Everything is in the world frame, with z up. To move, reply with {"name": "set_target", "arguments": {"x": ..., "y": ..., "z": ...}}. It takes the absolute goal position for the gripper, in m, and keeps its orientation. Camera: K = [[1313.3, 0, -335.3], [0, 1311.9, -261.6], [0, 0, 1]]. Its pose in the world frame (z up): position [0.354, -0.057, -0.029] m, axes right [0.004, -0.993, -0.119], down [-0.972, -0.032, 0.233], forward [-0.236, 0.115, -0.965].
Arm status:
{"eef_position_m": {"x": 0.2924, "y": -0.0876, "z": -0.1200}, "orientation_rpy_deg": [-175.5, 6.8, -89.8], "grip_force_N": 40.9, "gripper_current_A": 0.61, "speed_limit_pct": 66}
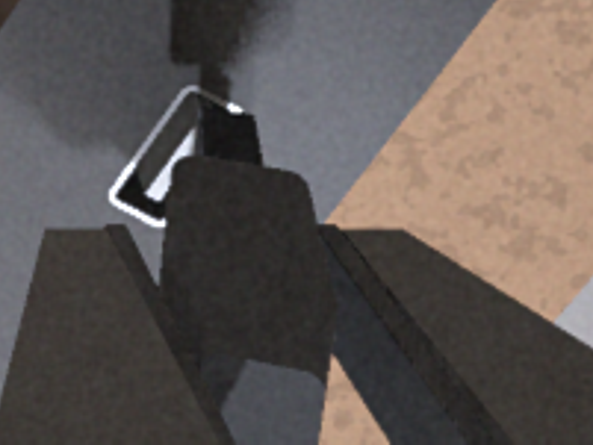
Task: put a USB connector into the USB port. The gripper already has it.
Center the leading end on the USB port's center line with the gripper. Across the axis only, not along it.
{"name": "set_target", "arguments": {"x": 0.2922, "y": -0.0844, "z": -0.1200}}
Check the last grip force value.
40.9 N
